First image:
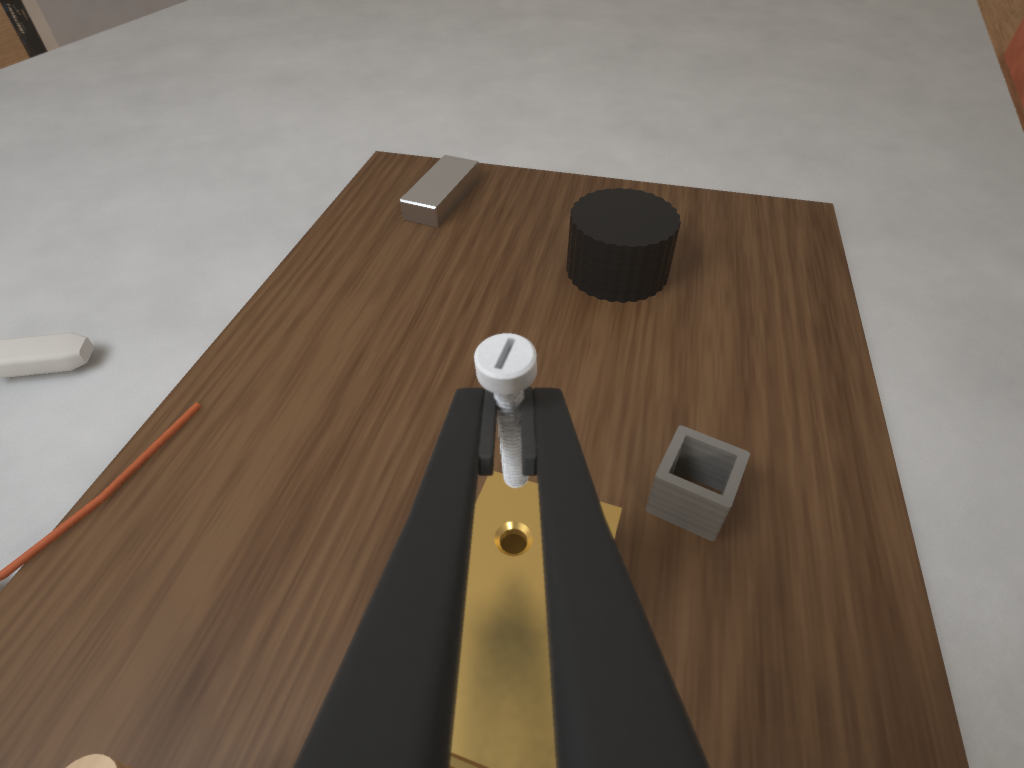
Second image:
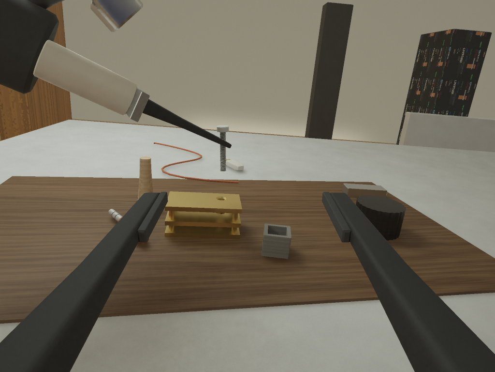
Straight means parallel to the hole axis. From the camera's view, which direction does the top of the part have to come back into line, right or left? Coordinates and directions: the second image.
Right

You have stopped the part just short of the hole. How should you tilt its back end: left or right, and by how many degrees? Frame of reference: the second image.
Right, 4°

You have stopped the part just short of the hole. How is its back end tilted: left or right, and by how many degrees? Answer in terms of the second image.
Left, 4°

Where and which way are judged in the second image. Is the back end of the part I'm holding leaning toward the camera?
No.

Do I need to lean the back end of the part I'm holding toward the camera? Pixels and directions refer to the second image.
Yes.

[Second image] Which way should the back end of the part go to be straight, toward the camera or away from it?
Toward the camera, by 2°.
